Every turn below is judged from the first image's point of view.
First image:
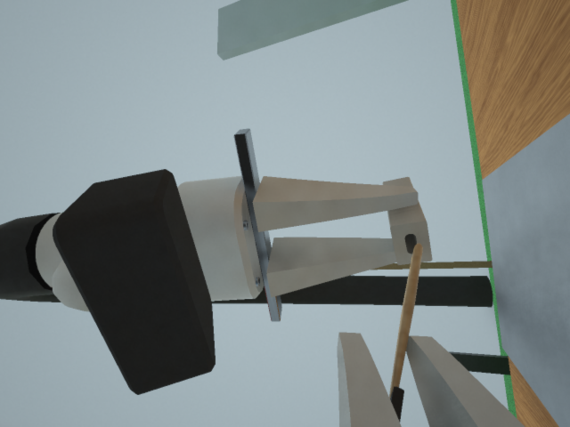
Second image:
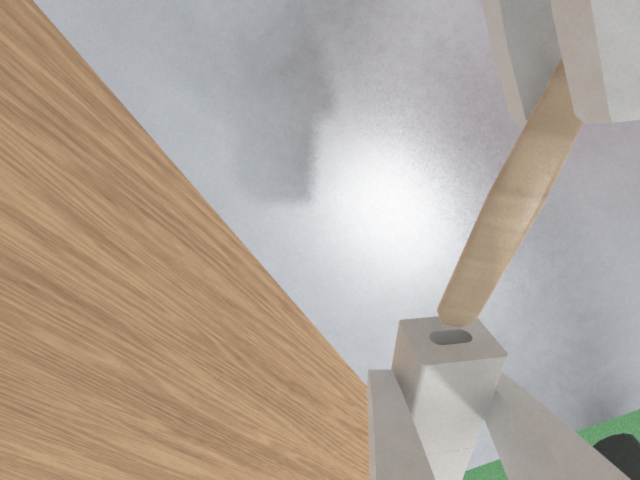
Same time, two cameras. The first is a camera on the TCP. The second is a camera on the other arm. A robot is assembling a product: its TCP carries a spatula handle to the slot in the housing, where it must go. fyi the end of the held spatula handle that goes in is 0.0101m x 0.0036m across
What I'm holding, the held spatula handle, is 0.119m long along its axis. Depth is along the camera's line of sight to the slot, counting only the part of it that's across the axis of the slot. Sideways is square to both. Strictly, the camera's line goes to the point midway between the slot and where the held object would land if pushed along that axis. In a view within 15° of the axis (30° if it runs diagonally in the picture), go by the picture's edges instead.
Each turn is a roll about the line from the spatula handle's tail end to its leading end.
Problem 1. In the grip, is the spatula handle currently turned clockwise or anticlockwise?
Anticlockwise
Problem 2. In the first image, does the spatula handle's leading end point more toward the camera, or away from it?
Away
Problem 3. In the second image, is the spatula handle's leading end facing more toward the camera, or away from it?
Away
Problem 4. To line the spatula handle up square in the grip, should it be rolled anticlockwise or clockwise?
Clockwise
